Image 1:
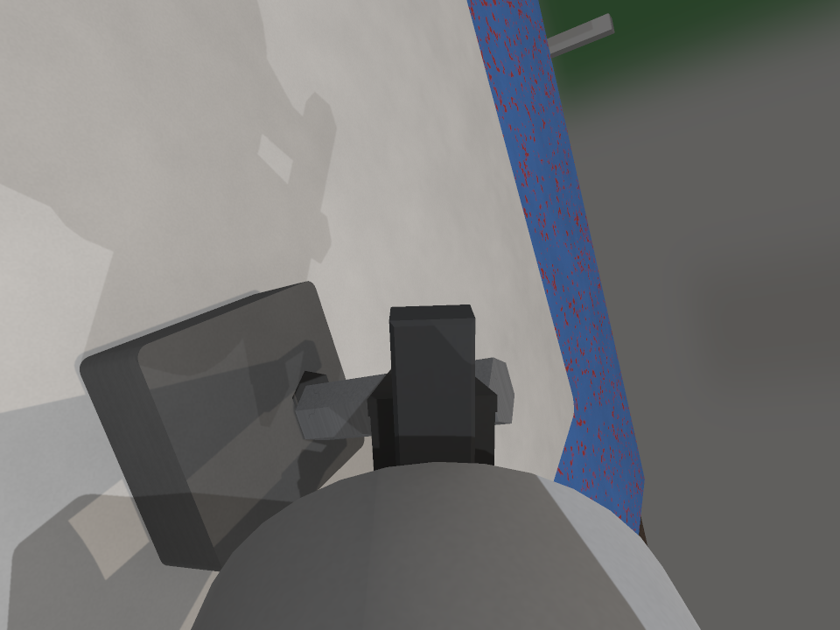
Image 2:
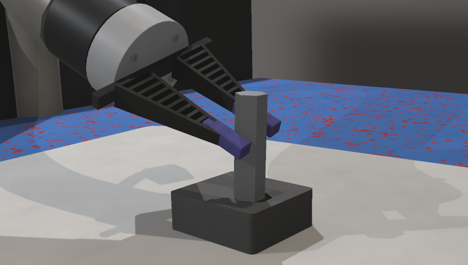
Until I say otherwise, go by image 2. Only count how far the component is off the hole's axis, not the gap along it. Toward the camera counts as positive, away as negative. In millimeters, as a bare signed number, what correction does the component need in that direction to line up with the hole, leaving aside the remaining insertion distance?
-1.1

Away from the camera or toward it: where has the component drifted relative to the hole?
Toward it

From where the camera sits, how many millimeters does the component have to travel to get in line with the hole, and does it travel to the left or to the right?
3.7 mm, to the right

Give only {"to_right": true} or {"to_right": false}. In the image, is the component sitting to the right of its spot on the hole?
{"to_right": false}

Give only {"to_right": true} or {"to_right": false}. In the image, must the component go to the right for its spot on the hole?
{"to_right": true}

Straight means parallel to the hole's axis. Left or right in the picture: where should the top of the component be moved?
Left

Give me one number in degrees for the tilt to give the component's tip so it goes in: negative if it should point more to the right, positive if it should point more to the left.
-2.1°
